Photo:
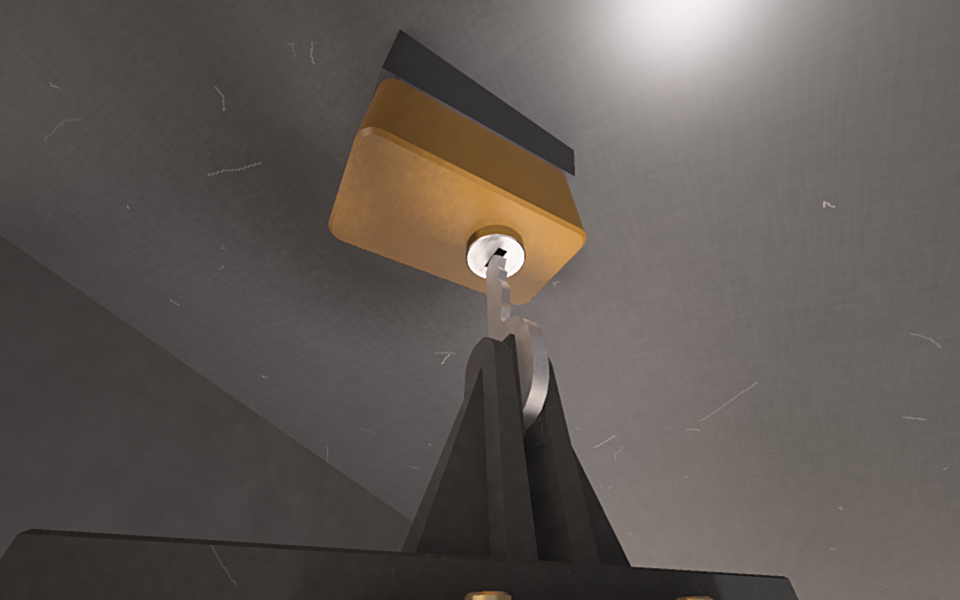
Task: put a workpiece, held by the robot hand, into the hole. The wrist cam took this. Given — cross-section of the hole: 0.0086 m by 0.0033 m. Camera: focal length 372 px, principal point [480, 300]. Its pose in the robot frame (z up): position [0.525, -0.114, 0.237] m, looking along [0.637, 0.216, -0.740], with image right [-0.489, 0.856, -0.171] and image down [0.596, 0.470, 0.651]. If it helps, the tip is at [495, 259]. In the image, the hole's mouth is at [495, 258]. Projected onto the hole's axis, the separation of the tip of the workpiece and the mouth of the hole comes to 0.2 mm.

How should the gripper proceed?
It's lined up and straight, so slide it straight in.
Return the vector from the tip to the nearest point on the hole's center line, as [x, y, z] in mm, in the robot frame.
[0.0, 0.0, 0.0]
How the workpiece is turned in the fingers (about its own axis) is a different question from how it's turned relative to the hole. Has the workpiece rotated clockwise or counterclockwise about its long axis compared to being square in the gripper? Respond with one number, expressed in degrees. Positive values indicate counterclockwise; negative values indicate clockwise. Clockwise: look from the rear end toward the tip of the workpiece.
0.0
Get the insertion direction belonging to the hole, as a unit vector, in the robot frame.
[0.00, -0.22, -0.98]
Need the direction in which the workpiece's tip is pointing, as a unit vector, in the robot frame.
[0.00, -0.22, -0.98]
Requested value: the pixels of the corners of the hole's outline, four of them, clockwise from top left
[498, 247], [507, 251], [493, 269], [484, 266]
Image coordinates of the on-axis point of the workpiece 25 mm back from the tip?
[500, 322]
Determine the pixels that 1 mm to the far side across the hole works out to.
2.5
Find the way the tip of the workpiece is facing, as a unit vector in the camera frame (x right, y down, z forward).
[-0.02, -0.74, 0.67]
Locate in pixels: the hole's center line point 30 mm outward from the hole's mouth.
[501, 337]
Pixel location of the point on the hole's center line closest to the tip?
[495, 259]
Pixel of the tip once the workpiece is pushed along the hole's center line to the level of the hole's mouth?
[495, 258]
